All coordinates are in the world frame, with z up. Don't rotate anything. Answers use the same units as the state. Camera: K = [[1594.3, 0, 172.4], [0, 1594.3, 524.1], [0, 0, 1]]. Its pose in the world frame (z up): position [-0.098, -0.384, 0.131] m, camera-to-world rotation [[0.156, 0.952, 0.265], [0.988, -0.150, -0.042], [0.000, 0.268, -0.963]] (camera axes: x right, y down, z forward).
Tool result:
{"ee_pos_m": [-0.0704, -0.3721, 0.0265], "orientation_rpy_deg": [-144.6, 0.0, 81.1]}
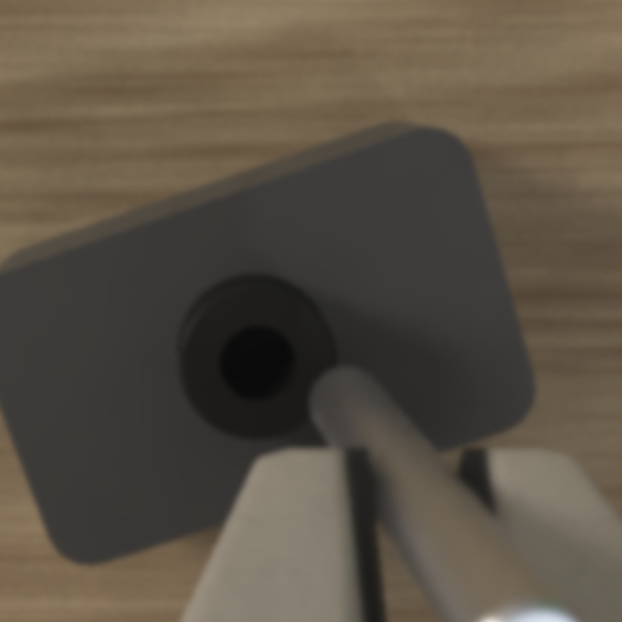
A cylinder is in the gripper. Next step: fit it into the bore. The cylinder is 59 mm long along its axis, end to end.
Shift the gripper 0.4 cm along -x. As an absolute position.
[-0.0744, -0.3721, 0.0265]
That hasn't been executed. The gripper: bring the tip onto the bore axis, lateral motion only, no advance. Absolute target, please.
[-0.0723, -0.3785, 0.0265]
